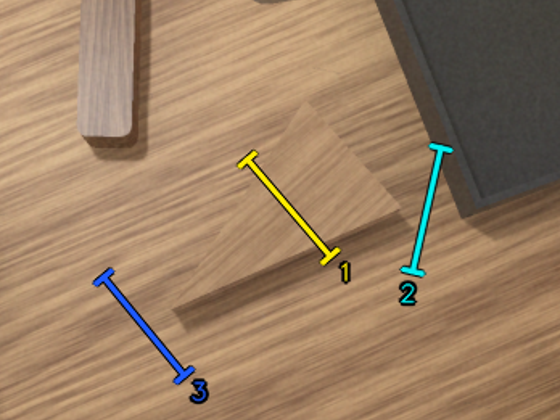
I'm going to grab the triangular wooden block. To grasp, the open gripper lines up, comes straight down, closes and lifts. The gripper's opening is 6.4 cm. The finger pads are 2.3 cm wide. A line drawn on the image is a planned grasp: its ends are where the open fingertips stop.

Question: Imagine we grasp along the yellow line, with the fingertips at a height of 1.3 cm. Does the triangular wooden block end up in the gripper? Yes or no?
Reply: Yes
